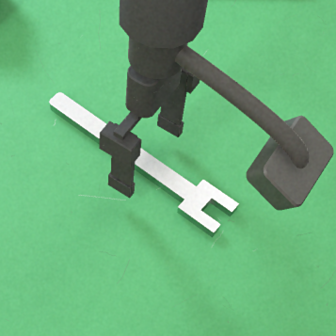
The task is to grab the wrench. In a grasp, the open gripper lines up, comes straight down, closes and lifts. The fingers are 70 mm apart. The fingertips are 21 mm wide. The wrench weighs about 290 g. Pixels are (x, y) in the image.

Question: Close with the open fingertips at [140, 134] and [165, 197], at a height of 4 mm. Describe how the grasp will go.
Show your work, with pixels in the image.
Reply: Way in: a finger hits the wrench at [181, 196].
Answer: A finger hits the wrench on the way in.
